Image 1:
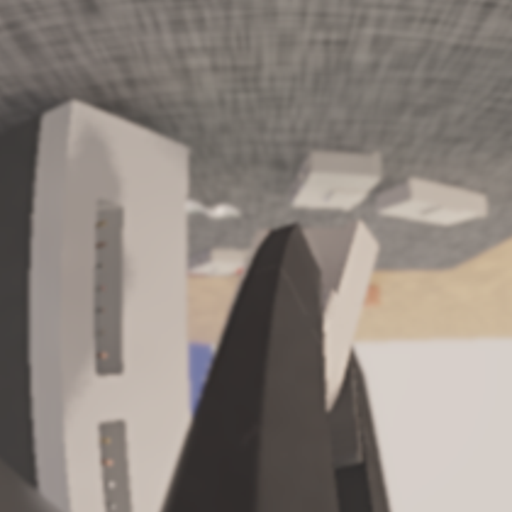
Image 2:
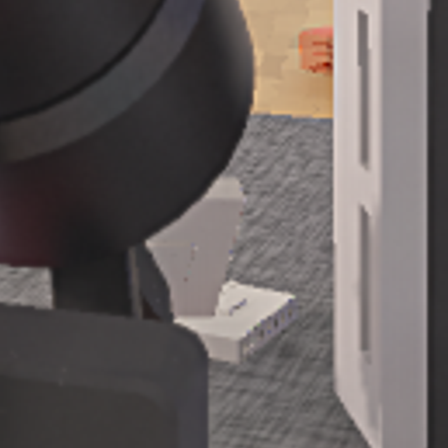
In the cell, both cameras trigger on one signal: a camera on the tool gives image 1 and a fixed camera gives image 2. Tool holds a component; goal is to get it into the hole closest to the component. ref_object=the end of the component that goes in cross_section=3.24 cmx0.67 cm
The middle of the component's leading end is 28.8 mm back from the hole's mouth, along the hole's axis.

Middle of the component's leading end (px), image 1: [235, 327]
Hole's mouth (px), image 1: [108, 286]
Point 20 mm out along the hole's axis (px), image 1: [189, 273]
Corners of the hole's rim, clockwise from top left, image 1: [96, 197], [124, 205], [124, 375], [95, 376]
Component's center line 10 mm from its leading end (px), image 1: [287, 331]
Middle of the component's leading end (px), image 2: [226, 249]
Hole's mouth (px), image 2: [364, 283]
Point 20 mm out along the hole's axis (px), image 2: [269, 291]
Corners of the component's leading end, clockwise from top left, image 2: [239, 178], [247, 199], [214, 319], [207, 297]
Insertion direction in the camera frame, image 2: [0.99, -0.06, 0.11]
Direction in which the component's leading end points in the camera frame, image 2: [0.98, 0.05, 0.20]
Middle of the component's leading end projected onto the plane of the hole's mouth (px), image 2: [363, 239]
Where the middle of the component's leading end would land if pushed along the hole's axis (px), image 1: [111, 337]
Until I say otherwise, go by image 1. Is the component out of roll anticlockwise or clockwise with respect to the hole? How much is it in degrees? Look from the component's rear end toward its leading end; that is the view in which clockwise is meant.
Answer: Clockwise, 22°
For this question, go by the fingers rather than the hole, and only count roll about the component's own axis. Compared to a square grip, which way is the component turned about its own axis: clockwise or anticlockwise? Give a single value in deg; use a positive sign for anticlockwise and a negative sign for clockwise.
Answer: 20
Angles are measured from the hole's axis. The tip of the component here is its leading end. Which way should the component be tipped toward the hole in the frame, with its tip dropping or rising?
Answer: dropping
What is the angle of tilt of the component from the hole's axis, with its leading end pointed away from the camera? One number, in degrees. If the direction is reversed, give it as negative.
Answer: 5
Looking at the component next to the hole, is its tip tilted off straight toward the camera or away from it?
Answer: Its tip is tilted off away from the camera.
